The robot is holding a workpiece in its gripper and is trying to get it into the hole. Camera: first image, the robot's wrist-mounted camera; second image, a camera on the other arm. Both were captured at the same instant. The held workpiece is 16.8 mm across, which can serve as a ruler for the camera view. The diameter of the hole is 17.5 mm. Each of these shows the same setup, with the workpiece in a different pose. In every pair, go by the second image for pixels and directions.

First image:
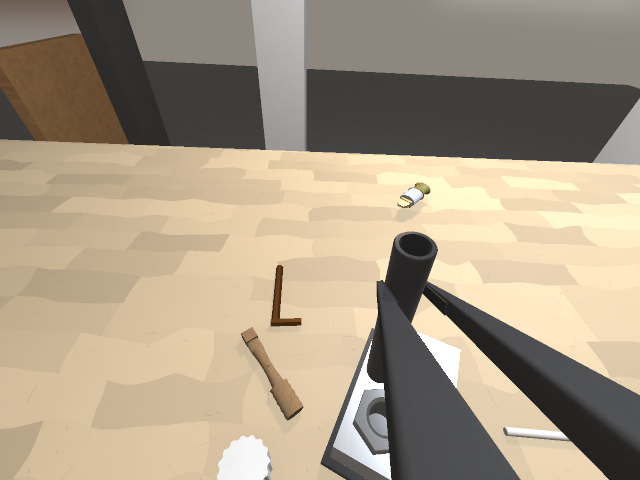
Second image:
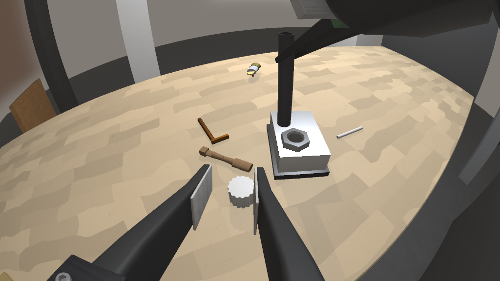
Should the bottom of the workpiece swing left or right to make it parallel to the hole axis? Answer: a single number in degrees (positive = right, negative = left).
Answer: -2.2
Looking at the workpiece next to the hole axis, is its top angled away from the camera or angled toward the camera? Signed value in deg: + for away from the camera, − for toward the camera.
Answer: -1.4

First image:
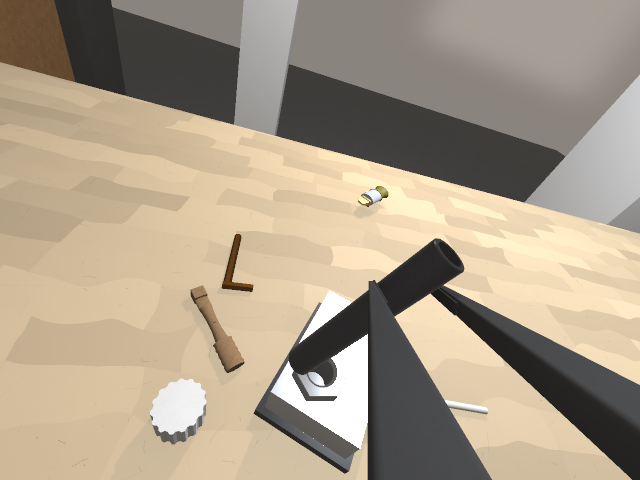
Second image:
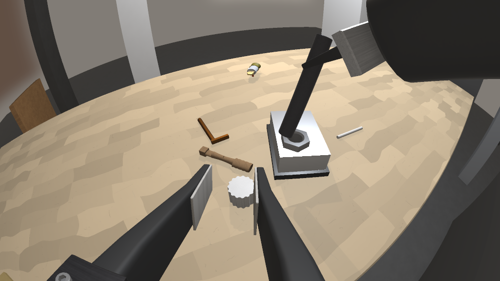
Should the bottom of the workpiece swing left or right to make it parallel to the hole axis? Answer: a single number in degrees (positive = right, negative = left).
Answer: 14.7
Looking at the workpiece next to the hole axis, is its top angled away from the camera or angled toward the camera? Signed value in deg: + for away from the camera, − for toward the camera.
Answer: 13.3
